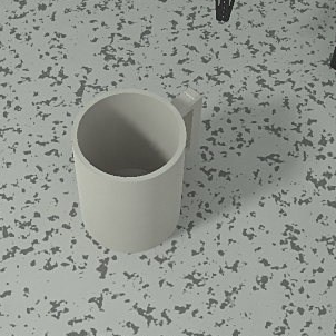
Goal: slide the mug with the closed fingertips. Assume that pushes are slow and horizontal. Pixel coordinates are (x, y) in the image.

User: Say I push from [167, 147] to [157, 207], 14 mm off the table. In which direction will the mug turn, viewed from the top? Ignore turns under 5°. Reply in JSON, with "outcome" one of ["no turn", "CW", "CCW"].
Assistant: {"outcome": "CW"}
